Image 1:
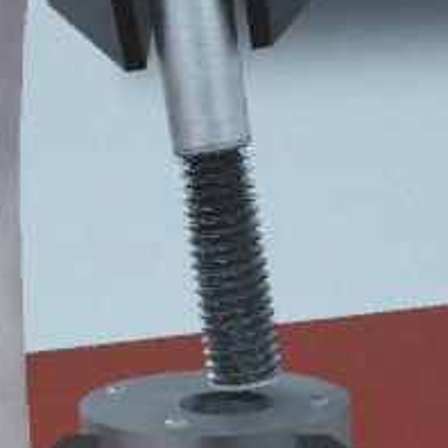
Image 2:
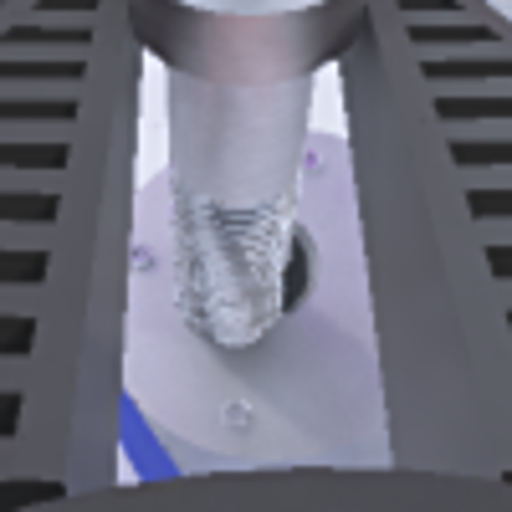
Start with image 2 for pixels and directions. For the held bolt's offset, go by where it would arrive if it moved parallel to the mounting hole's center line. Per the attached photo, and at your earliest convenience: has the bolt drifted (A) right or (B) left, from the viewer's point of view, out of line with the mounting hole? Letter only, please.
B
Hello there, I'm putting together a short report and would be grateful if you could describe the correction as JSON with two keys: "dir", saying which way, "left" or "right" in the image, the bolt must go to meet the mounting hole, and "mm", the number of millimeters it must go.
{"dir": "right", "mm": 6.5}
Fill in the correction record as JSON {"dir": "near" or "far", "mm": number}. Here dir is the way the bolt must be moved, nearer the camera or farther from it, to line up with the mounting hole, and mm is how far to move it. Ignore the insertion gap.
{"dir": "far", "mm": 6.8}
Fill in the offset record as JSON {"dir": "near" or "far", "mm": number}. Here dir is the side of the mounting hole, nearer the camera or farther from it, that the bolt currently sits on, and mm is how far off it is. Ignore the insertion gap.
{"dir": "near", "mm": 6.8}
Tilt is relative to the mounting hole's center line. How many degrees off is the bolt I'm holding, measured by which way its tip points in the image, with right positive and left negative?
-7°
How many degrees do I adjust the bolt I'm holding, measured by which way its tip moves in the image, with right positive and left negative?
7°
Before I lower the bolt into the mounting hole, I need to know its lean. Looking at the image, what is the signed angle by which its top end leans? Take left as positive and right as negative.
-7°
